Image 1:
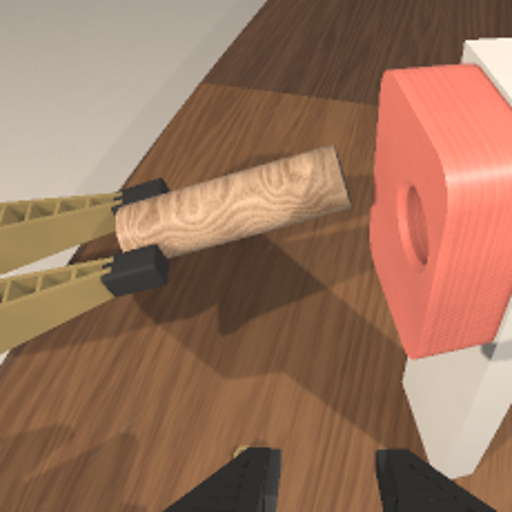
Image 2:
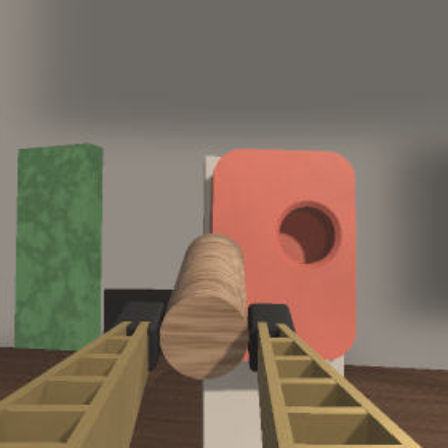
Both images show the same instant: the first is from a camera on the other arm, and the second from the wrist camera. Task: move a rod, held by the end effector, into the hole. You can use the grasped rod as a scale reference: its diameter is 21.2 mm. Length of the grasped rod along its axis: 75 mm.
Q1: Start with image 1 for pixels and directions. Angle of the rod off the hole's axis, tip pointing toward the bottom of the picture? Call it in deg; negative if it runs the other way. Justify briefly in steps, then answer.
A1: Tip at (343, 175)
50 mm back along its center line: (197, 217)
If it were straight, that would be at (186, 197)
The difference has a component of 20.6 px toward the bottom of the picture
At about 3.12 px/mm, that's 20.6 / 3.12 = 6.6 mm
Its rear end leans asin(6.6 / 50) = 8° that way, so its tip points toward the top of the picture
Answer: -8

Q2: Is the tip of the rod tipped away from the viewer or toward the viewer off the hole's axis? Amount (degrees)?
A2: 14° toward

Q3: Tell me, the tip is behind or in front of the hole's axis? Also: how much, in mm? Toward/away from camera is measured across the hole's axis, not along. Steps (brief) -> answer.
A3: Image 1: tip at (343, 175), hole at (411, 226)
Image 2: tip at (213, 262), hole at (308, 234)
Let g be the gap along the axis, d the offset away from image 1's camera, and s the offset downward in image 1
s ≈ -17.4 mm
In image 1 it looks 19.0 mm out along the axis: 0.96 g + 0.29 d + 0.02 s = 19.0
In image 2 it looks -34.5 mm out along the axis: 0.21 g - 0.88 d + 0.42 s = -34.5
Solving: g = 10.1 mm, d = 33.3 mm
Answer: 33.3 mm behind

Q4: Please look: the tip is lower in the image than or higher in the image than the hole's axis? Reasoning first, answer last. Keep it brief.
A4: Tip at (343, 175), hole at (411, 226)
Gap along the axis ≈ 10.2 mm
Pushed straight in, it lands at (373, 171)
Its miss has a component of 59.1 px toward the top of the picture
Scale that way ≈ 3.39 px/mm
Offset = 59.1 / 3.39 = 17.4 mm
Answer: higher

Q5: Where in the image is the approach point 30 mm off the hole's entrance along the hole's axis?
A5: (301, 243)

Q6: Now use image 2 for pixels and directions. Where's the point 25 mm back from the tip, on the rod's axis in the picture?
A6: (211, 281)

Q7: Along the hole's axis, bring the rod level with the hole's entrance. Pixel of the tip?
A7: (212, 263)

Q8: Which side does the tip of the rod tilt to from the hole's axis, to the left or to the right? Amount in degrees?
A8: 5° right

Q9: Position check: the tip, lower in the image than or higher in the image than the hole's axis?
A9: lower

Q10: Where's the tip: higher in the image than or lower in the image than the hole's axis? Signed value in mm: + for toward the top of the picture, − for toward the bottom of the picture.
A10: -10.7
